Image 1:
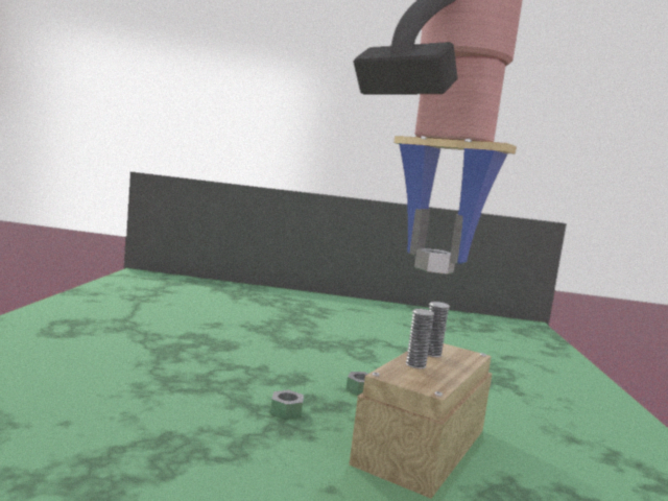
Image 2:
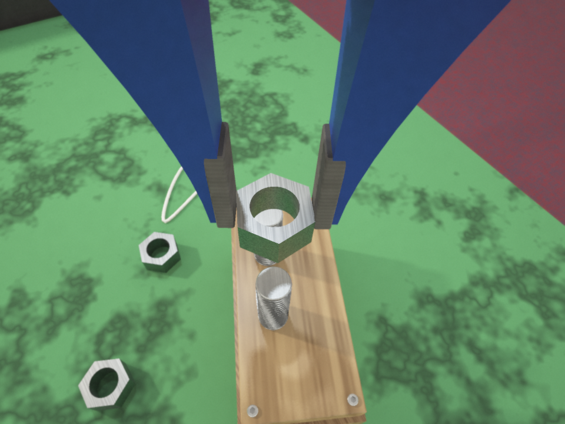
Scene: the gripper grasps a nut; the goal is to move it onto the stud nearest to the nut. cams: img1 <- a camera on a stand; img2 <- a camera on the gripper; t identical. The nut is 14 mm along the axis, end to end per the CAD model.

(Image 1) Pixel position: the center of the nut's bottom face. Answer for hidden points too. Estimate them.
[433, 269]

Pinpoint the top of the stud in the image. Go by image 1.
[423, 311]

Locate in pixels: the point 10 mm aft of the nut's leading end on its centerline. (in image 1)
[436, 256]

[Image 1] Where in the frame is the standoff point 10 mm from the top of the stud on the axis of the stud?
[425, 298]

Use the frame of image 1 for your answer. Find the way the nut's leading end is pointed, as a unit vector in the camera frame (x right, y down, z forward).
[-0.13, 0.98, 0.14]

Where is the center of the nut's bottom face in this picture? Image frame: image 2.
[273, 227]

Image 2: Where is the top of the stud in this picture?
[273, 282]

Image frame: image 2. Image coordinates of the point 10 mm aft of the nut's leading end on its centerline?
[274, 212]

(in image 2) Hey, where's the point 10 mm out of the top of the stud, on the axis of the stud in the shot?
[273, 272]

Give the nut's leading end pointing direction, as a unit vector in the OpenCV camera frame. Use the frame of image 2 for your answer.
[-0.03, 0.57, 0.82]

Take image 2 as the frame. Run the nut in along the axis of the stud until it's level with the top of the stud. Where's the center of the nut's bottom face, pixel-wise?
[273, 265]

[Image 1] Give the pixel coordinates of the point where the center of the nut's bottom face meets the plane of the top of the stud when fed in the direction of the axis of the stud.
[428, 310]

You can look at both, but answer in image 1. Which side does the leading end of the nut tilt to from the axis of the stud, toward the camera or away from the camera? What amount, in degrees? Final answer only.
0 deg

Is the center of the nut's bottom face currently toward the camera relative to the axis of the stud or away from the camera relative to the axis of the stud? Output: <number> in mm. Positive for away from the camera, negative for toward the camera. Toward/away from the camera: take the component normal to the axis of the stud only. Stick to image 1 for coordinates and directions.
7

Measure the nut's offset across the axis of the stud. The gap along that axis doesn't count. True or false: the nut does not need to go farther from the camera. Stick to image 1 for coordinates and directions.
True

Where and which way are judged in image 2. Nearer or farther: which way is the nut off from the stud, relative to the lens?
Farther

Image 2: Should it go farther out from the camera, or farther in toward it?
Farther in toward the camera, 8 mm.
